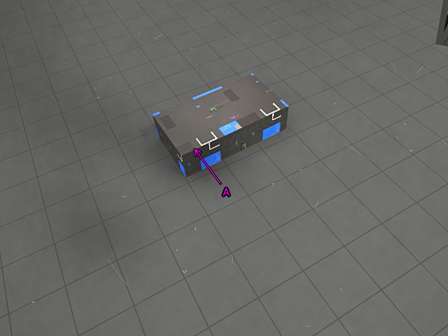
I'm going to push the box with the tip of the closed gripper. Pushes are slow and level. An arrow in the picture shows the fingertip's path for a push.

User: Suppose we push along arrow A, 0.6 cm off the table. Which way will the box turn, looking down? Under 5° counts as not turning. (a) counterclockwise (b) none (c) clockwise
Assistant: c
